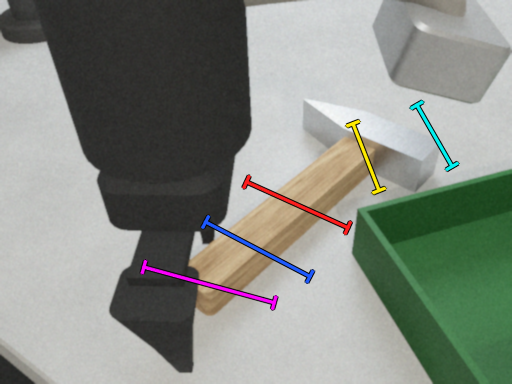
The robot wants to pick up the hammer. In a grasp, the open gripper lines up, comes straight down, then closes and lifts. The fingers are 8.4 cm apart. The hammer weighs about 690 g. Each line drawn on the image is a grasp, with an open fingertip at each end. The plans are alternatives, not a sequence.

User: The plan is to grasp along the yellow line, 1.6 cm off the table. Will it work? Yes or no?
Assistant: No

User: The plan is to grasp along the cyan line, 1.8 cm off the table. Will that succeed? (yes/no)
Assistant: no
